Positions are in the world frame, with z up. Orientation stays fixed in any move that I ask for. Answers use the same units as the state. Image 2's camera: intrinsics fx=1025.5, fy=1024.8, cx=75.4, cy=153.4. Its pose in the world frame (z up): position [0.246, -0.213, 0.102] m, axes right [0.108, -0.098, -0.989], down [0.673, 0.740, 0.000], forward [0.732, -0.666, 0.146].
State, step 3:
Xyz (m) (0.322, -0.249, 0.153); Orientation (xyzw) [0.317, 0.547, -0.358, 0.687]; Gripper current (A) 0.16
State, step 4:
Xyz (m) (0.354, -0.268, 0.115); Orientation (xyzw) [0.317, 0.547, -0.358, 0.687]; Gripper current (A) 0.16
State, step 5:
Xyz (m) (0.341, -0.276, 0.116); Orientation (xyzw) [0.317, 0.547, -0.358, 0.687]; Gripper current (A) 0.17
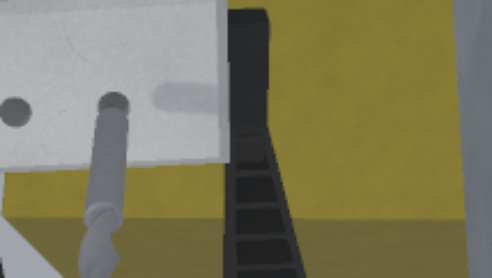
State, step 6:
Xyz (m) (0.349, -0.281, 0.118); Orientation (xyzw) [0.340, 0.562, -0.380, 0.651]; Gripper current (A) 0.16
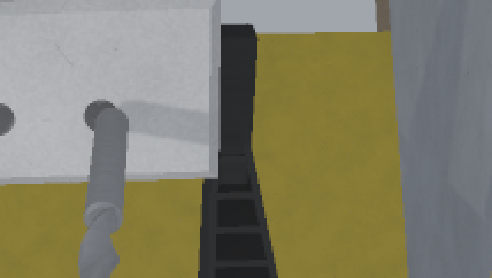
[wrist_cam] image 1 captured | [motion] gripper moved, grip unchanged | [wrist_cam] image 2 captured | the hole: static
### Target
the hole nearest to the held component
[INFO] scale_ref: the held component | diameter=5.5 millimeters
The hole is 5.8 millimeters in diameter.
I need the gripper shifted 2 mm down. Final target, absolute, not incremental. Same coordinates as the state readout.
(0.349, -0.281, 0.116)
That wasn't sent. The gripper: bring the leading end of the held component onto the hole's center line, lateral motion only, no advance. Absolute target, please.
(0.349, -0.281, 0.120)
